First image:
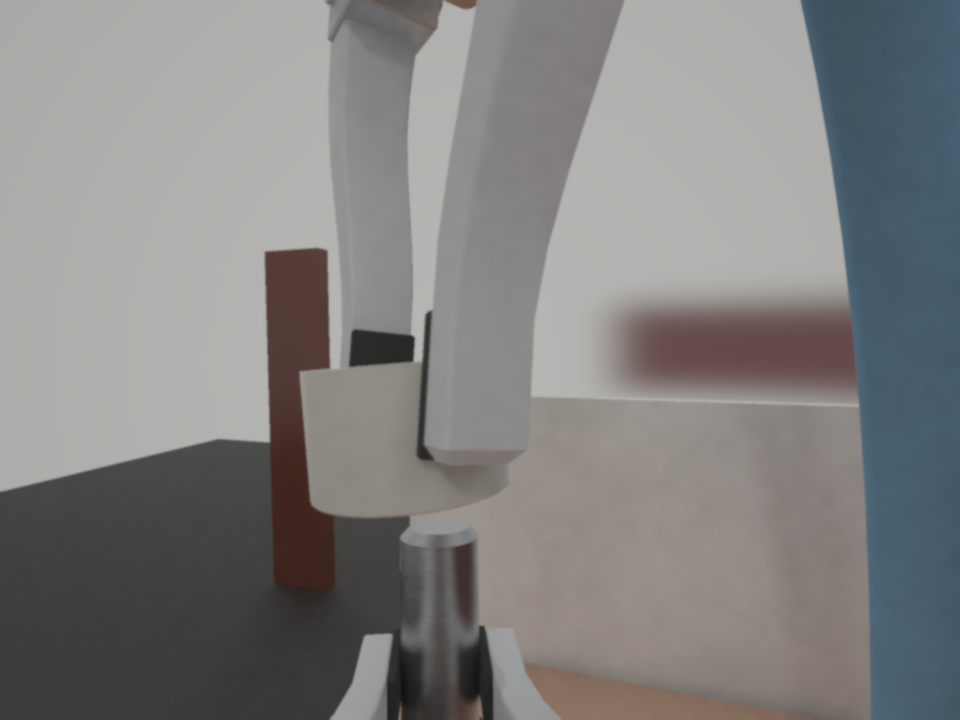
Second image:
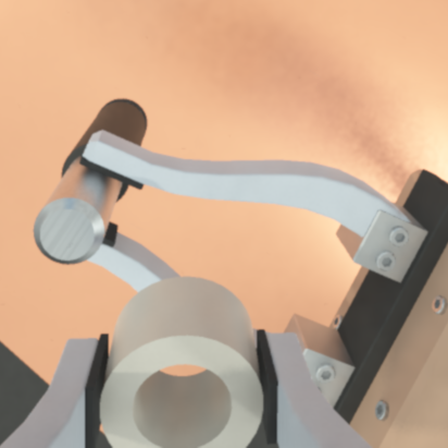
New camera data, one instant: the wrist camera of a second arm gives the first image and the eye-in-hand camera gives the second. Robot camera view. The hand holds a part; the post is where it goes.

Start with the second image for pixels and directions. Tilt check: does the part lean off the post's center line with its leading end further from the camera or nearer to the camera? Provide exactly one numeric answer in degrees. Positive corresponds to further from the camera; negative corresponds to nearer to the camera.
-5
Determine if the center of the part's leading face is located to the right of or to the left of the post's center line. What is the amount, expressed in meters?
0.0303 m right
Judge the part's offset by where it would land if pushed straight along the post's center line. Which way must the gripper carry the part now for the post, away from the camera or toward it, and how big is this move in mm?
Toward the camera, 11.4 mm.
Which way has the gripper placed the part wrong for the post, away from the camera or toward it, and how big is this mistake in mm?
Away from the camera, 11.4 mm.
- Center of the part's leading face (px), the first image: x=413, y=488
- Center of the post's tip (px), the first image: x=439, y=525
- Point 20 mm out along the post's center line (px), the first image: x=438, y=430
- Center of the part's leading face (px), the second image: x=183, y=338
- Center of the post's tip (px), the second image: x=67, y=234
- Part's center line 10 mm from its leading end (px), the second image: x=183, y=372
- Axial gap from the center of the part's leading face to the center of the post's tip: 0.0145 m
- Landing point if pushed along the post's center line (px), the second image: x=184, y=303
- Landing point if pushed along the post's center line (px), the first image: x=413, y=584
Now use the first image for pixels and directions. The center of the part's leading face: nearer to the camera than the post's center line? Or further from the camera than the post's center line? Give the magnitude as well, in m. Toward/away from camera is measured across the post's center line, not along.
0.0321 m nearer
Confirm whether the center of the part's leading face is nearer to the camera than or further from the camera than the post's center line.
Nearer
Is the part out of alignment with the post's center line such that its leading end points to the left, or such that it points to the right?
Right
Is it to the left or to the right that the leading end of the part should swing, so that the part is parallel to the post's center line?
Left
